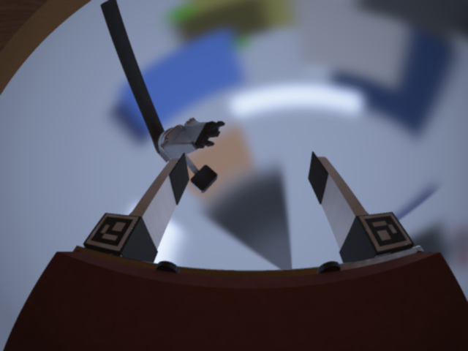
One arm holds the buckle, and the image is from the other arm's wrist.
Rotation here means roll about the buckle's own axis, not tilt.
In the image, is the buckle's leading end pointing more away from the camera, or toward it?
toward
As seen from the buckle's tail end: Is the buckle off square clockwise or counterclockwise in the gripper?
clockwise
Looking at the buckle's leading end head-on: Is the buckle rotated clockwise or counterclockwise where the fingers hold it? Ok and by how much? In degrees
counterclockwise, 19°
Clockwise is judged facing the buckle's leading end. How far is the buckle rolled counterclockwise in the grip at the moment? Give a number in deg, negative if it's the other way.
+19
